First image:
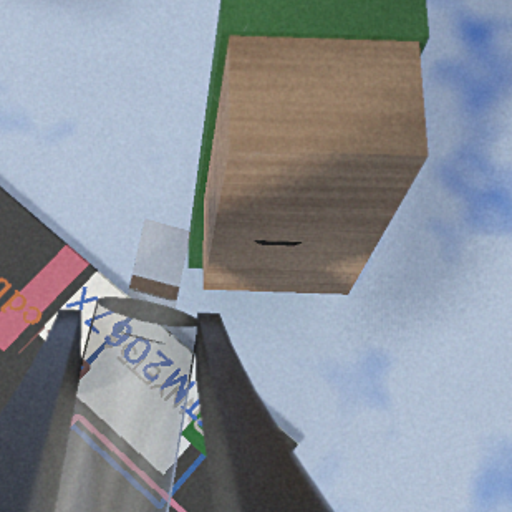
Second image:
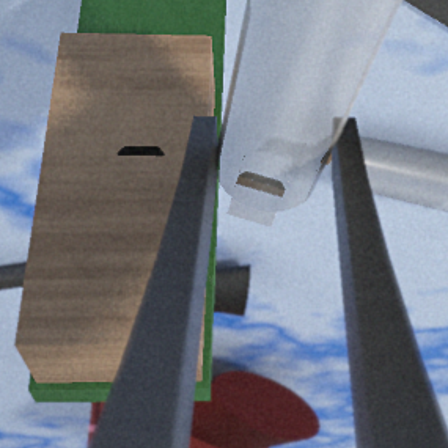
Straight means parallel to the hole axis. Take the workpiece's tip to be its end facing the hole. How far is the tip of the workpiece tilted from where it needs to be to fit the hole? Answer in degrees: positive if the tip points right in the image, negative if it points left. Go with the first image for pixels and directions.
+10.5°
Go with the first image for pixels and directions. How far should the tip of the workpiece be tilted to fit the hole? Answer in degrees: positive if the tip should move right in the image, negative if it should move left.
-10.5°
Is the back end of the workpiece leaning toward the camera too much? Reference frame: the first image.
No
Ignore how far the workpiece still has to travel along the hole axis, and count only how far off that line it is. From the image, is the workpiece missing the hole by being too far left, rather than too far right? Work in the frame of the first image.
Yes
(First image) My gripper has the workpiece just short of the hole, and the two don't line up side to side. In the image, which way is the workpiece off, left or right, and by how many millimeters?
Left, 13 mm
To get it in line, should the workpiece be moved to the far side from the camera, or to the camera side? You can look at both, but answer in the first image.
To the far side from the camera, 12 mm.
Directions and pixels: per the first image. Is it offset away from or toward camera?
Toward
